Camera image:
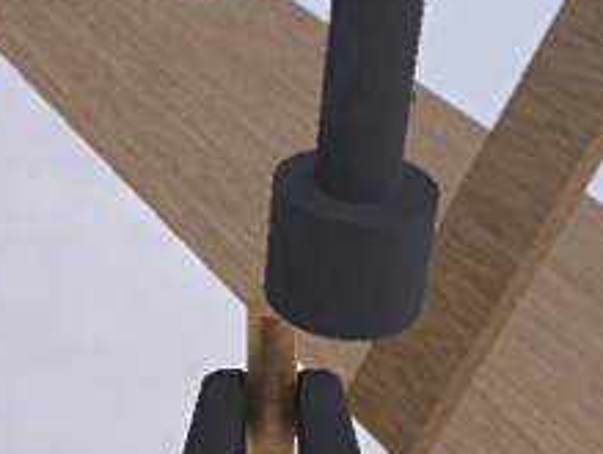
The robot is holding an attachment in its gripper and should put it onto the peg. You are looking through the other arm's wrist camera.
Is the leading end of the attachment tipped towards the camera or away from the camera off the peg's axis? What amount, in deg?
away, 7°

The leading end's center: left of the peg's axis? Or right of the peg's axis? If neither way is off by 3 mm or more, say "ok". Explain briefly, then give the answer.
Leading end at [342, 294], peg at [271, 305]
Gap along the axis ≈ 5.3 mm
Pushed straight on, it lands at [341, 336]
Its miss has a component of 70.3 px right
Scale that way ≈ 8.39 px/mm
Offset = 70.3 / 8.39 = 8.4 mm
Final answer: right

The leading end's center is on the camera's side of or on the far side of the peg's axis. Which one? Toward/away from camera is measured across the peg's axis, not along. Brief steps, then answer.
Leading end at [342, 294], peg at [271, 305]
Gap along the axis ≈ 5.3 mm
Pushed straight on, it lands at [341, 336]
Its miss has a component of 30.6 px towards the camera
Scale that way ≈ 4.0 px/mm
Offset = 30.6 / 4.0 = 7.6 mm
Final answer: camera's side

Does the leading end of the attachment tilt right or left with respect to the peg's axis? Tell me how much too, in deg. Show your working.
Leading end at [342, 294]
30 mm back along its center line: [372, 45]
If it were straight, that would be at [347, 35]
The difference has a component of 22.6 px right
At about 9.64 px/mm, that's 22.6 / 9.64 = 2.3 mm
Its rear end leans asin(2.3 / 30) = 4° that way, so its leading end points left
Final answer: left, 4°
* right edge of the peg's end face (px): [297, 305]
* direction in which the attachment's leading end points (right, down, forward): [-0.07, 0.92, 0.38]
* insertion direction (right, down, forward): [0.00, 0.97, 0.26]
